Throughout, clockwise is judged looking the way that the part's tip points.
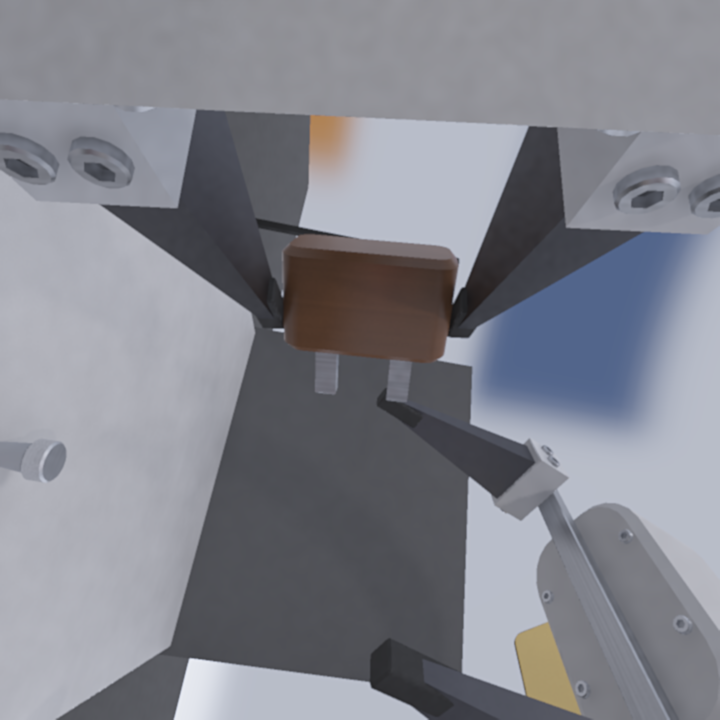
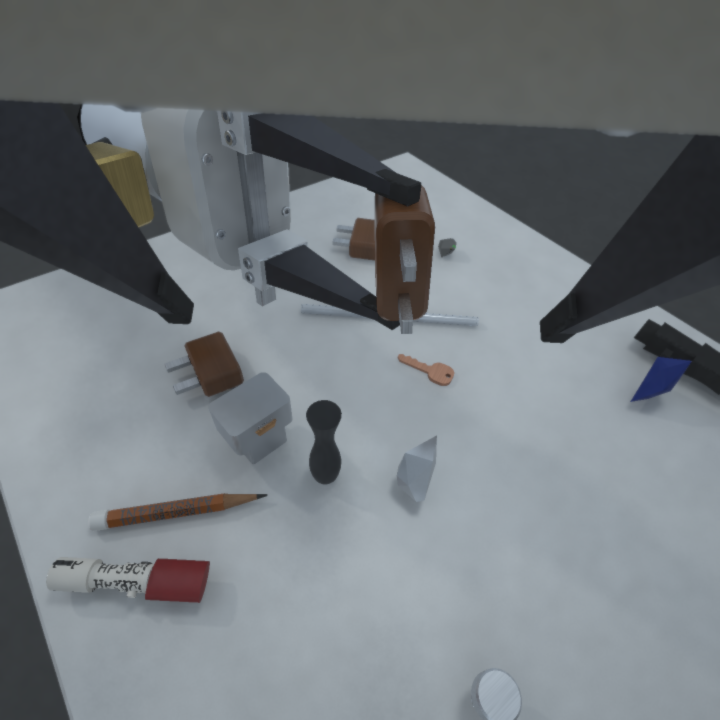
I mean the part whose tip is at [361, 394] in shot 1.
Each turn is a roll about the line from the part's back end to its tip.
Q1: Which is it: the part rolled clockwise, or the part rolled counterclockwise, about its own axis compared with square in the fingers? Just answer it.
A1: Clockwise
